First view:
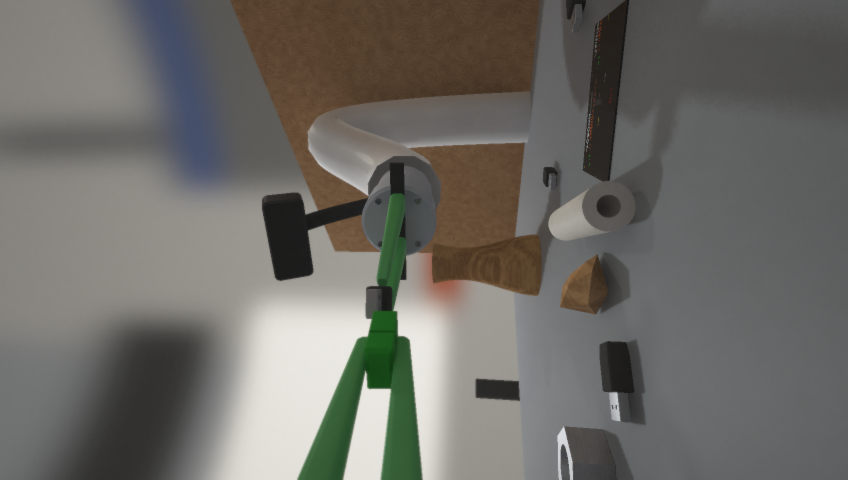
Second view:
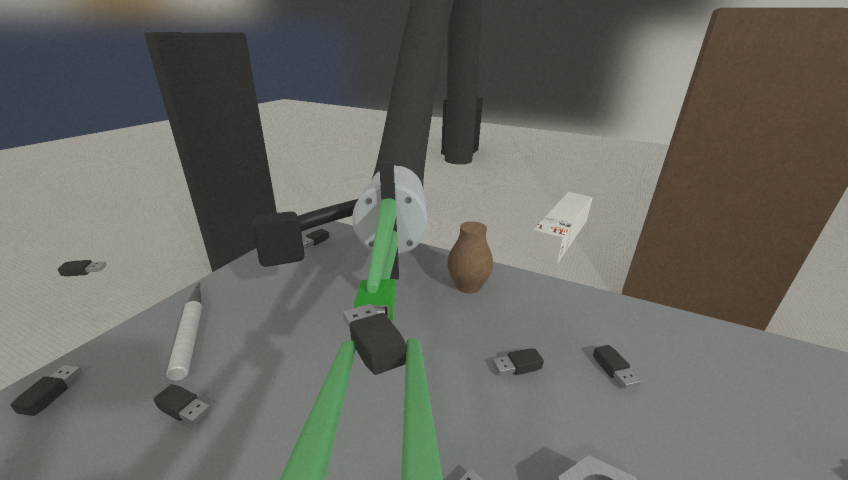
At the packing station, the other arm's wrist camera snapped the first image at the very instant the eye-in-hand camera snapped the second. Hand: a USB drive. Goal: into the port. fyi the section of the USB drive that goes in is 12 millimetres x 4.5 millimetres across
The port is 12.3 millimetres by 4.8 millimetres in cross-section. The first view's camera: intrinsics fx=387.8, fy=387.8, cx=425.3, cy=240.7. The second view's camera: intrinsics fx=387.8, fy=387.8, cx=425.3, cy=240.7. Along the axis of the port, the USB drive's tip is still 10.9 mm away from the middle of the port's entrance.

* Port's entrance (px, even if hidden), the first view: (386, 329)
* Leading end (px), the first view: (371, 304)
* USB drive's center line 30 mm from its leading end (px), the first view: (382, 300)
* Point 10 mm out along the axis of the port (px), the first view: (388, 315)
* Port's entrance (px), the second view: (373, 311)
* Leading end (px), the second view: (357, 311)
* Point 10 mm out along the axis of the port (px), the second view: (371, 324)
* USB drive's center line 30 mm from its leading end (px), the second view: (386, 353)
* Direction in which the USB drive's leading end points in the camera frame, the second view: [-0.48, -0.33, 0.81]
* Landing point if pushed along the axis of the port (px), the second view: (361, 298)
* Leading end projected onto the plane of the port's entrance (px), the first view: (368, 318)

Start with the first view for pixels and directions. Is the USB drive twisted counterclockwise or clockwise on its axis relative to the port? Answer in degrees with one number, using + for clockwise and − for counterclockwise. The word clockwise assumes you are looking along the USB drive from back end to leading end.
0

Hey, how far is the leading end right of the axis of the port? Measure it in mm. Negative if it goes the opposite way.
-8

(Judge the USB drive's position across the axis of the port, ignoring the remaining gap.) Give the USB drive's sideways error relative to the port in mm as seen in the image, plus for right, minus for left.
-8 mm

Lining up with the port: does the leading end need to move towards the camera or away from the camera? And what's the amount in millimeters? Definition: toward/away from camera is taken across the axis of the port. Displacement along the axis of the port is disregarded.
Away, 3 mm

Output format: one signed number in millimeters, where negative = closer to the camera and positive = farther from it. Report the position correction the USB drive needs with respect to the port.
3

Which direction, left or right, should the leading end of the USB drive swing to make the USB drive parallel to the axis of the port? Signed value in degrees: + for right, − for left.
8

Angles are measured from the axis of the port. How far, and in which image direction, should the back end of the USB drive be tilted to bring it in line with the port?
8° to the left

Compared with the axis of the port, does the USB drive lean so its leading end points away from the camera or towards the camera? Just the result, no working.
Towards

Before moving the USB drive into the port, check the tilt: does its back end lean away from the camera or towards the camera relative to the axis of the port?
Away
